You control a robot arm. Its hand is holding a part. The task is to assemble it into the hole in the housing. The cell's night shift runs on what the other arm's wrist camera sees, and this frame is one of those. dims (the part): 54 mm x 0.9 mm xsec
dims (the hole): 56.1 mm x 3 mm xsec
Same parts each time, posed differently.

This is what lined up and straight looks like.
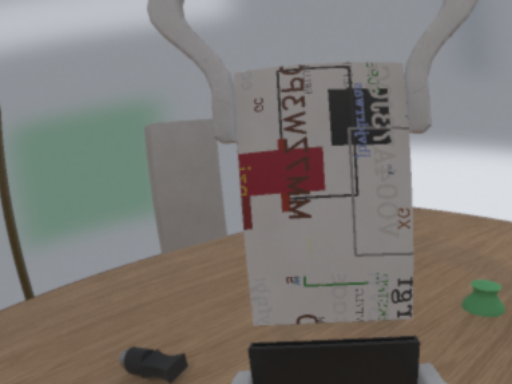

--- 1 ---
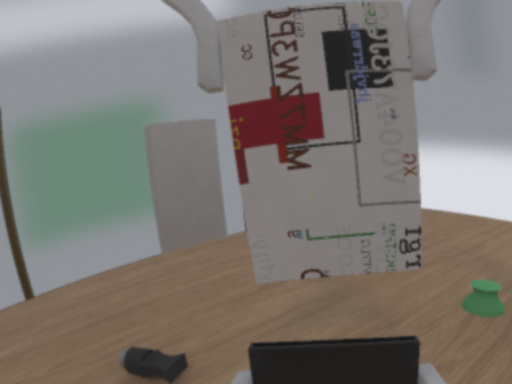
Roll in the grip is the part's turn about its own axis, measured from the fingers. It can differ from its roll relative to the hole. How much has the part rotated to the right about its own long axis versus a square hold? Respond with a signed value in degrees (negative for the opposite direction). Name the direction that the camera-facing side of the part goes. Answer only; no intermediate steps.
0
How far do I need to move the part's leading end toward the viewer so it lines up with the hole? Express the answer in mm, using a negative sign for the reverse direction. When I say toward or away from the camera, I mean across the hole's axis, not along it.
-0.7
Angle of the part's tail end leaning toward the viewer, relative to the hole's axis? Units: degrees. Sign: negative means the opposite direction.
9
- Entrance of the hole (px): (333, 341)
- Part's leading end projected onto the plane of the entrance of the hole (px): (341, 342)

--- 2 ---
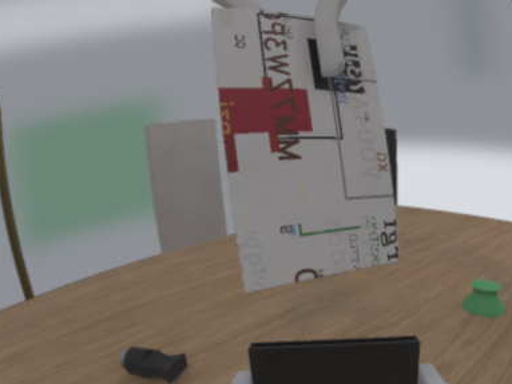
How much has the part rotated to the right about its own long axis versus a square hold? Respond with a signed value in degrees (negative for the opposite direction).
30
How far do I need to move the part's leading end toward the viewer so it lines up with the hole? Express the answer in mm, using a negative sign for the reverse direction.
-8.0
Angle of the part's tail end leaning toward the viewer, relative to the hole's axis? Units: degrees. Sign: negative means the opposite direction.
-2
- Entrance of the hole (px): (333, 341)
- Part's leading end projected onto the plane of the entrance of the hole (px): (334, 351)

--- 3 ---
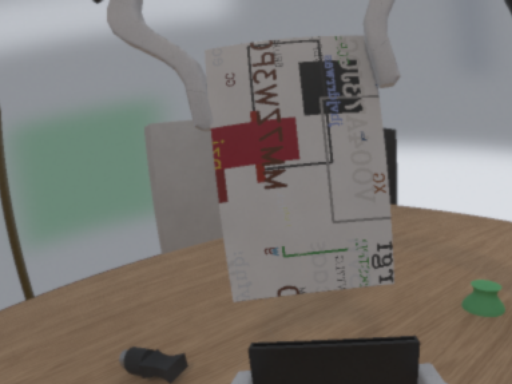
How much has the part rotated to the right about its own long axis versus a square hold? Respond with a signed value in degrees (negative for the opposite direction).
6
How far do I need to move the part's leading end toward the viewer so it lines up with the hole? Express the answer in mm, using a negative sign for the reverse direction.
0.7
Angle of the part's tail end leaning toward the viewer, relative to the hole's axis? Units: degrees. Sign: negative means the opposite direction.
1
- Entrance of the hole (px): (333, 341)
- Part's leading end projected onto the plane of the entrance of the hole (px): (317, 341)

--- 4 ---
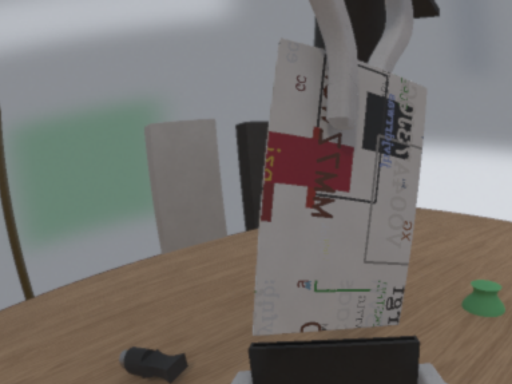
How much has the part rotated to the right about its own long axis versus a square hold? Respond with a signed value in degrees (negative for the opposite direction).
-28
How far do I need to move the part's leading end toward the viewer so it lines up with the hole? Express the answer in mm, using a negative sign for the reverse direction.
-5.5
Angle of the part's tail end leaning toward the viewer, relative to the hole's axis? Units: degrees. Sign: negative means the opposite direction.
-1
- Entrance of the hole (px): (333, 341)
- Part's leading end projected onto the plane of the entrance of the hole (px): (334, 348)

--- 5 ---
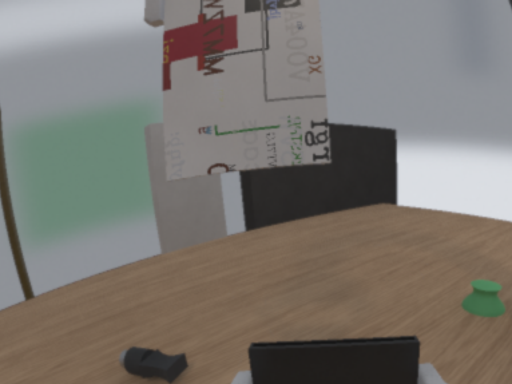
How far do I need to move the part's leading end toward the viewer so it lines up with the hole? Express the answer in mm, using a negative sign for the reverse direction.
2.6
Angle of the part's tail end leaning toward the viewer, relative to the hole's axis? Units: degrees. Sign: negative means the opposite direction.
0
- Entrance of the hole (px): (333, 341)
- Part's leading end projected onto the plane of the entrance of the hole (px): (261, 344)

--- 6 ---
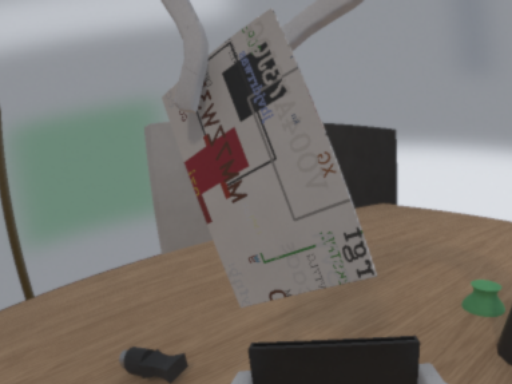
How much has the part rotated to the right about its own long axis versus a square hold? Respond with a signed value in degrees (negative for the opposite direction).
-29
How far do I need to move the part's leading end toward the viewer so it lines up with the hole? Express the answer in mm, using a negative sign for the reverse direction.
-3.5
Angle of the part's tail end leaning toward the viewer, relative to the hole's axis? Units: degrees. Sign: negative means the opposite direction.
-2
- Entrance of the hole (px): (333, 341)
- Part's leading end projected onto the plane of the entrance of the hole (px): (303, 347)

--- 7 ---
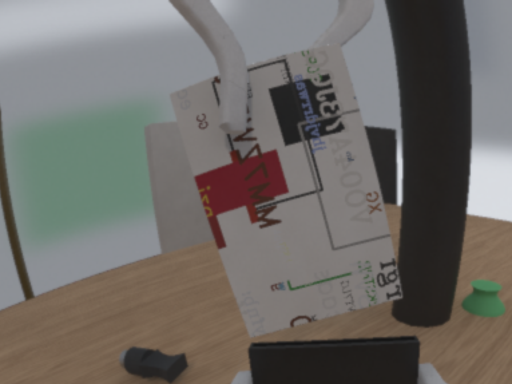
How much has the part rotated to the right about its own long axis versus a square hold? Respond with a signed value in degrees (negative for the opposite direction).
-28
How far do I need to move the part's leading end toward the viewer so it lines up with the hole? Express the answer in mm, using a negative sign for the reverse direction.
1.7
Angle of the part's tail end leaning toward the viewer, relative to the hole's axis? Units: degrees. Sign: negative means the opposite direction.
6
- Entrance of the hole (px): (333, 341)
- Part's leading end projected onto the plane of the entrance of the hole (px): (327, 340)
